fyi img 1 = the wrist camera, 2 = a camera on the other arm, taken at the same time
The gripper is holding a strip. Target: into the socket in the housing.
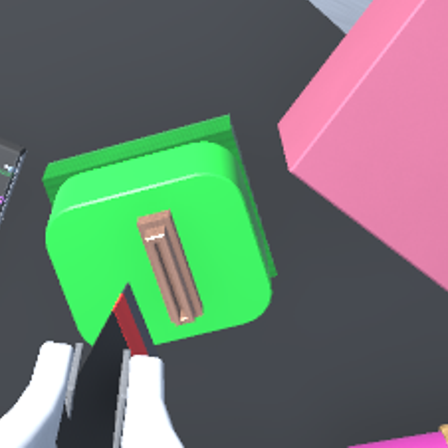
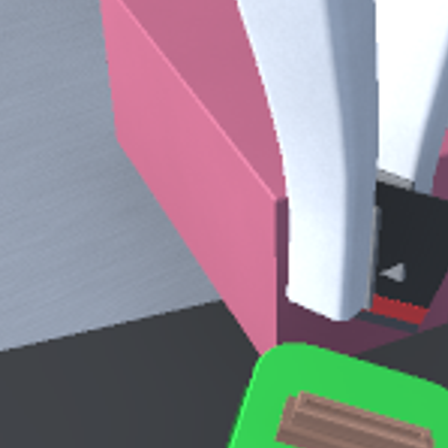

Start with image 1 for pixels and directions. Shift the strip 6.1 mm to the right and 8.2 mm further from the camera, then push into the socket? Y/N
No. Tilt the strip's back end 17° to the right and 5° nearer to the camera, pivoting on its tip. Twist it 3° clockwise, as seen from its back end. Then make that move, and push it straight in.
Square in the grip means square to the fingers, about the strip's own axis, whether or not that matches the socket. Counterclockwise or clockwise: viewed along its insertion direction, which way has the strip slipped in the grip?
It has slipped counterclockwise in the grip.
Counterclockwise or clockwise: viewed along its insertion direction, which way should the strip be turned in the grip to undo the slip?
It should be turned clockwise in the grip.
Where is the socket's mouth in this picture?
[170, 281]
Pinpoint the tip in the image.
[145, 324]
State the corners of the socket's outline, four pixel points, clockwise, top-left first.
[154, 244], [159, 242], [186, 318], [180, 319]
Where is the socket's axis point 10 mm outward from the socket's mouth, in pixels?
[169, 304]
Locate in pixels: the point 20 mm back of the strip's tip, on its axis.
[115, 386]
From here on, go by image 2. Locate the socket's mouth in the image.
[365, 418]
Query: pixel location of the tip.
[355, 317]
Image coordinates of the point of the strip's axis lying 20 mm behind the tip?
[376, 264]
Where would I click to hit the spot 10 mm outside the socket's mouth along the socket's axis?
[378, 387]
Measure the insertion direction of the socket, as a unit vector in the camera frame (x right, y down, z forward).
[-0.32, 0.70, 0.64]
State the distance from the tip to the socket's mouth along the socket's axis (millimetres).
29.6
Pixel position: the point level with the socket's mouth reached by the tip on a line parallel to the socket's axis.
[318, 415]
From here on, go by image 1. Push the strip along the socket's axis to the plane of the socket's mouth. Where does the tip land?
[149, 254]
